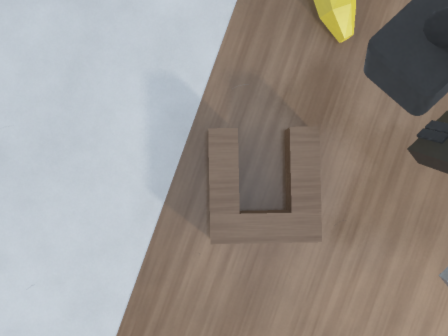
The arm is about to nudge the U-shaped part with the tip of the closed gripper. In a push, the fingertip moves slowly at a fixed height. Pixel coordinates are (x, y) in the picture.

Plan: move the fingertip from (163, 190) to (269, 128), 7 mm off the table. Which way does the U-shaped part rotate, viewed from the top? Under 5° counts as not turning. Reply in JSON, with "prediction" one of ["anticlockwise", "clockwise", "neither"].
{"prediction": "clockwise"}
